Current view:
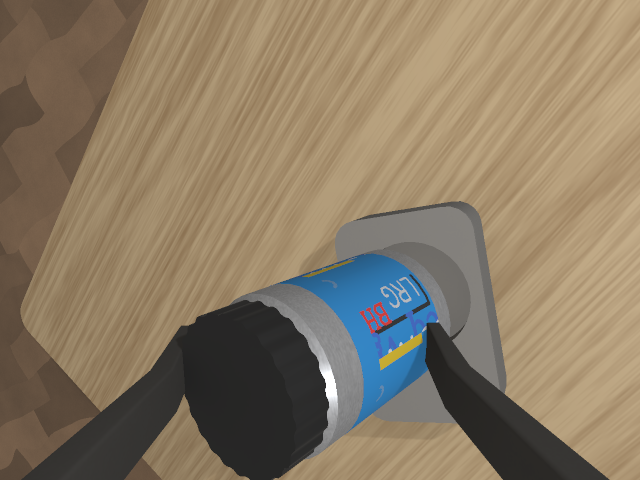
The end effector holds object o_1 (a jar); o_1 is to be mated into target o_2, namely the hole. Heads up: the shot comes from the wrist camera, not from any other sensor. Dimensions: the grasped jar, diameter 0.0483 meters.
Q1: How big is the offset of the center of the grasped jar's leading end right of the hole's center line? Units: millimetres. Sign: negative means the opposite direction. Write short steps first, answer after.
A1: Leading end at (393, 311), hole at (412, 297)
Gap along the axis ≈ 40.5 mm
Pushed straight in, it lands at (419, 285)
Its miss has a component of 6.4 px right
Scale that way ≈ 2.22 px/mm
Offset = 6.4 / 2.22 = 2.9 mm
Answer: 2.9

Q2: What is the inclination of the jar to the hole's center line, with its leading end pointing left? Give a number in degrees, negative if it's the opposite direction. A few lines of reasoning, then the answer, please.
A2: Leading end at (393, 311)
50 mm back along its center line: (302, 359)
If it were straight, that would be at (342, 362)
The difference has a component of 42.6 px left
At about 3.16 px/mm, that's 42.6 / 3.16 = 13.5 mm
Its back end leans asin(13.5 / 50) = 16° that way, so its leading end points right
Answer: -16

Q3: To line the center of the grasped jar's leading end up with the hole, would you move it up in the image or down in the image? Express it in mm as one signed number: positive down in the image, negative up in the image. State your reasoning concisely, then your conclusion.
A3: Leading end at (393, 311), hole at (412, 297)
Gap along the axis ≈ 40.5 mm
Pushed straight in, it lands at (419, 285)
Its miss has a component of 13.0 px up in the image
Scale that way ≈ 2.16 px/mm
Offset = 13.0 / 2.16 = 6.0 mm
Answer: 6.0

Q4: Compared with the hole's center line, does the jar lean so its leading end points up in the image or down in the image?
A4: up
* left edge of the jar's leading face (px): (346, 299)
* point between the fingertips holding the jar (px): (310, 343)
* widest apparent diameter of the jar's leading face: 121 px
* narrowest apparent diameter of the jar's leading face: 94 px
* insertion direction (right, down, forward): [0.42, -0.16, 0.89]
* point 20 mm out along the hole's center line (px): (400, 310)
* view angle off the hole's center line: 22°
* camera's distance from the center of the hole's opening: 23.2 cm
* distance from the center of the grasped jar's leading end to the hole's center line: 6.7 mm
